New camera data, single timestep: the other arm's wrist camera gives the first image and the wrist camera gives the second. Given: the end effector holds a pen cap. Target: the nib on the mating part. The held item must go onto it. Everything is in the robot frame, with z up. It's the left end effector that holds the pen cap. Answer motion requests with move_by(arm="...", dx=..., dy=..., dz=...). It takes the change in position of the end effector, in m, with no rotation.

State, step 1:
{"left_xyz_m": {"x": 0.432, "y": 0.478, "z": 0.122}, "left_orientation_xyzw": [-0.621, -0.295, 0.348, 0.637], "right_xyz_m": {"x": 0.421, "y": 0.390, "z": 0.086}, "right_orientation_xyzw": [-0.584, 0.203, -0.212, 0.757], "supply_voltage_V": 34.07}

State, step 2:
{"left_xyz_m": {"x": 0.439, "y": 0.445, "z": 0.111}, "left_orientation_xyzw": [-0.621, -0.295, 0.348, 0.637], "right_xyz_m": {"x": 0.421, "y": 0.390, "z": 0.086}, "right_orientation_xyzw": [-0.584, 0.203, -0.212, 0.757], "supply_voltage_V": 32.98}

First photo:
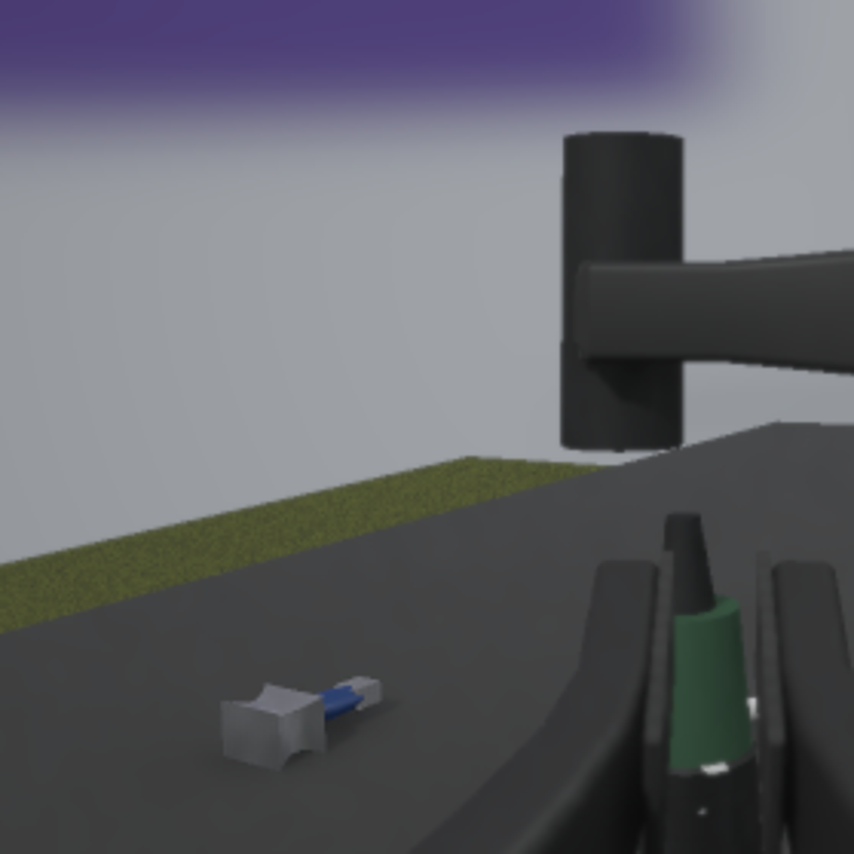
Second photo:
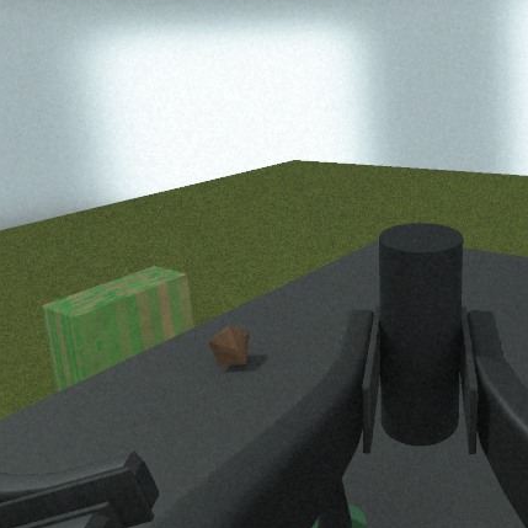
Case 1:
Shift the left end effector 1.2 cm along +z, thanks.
move_by(arm="left", dx=0.000, dy=0.000, dz=0.012)
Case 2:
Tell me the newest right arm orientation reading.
[-0.584, 0.203, -0.212, 0.757]
